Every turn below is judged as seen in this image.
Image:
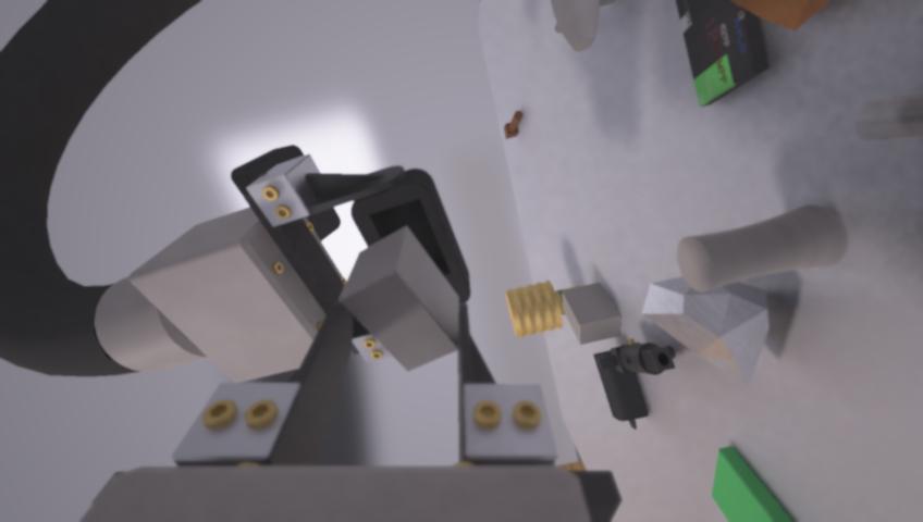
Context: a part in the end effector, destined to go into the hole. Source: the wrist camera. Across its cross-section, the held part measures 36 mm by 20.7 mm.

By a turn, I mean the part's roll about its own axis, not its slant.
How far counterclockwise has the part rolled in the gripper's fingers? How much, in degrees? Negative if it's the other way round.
31.5
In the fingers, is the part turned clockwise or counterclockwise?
Counterclockwise
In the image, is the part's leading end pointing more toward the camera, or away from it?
Away
